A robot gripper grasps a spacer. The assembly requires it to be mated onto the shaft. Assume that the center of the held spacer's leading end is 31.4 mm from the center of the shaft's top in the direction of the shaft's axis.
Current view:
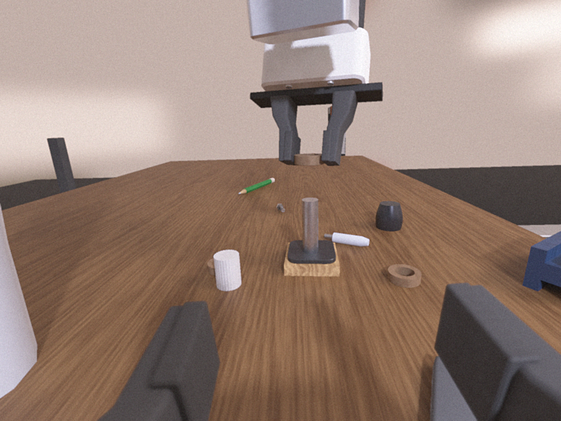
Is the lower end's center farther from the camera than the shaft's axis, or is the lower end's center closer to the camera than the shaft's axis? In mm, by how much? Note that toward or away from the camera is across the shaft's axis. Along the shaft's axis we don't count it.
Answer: Can't tell exactly from this view: somewhere between 3.0 mm closer and 12.0 mm farther. A closer look or another angle would help.

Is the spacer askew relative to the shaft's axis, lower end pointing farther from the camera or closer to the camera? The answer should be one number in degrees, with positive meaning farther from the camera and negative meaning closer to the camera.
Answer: 0

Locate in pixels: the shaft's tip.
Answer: (309, 199)

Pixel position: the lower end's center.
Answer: (309, 163)

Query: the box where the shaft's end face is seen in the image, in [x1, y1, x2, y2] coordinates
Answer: [301, 197, 318, 201]

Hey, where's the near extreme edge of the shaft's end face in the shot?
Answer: (309, 201)

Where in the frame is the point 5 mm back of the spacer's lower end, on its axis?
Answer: (309, 157)

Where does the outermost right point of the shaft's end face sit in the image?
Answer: (318, 199)

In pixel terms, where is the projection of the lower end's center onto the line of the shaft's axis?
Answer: (309, 163)
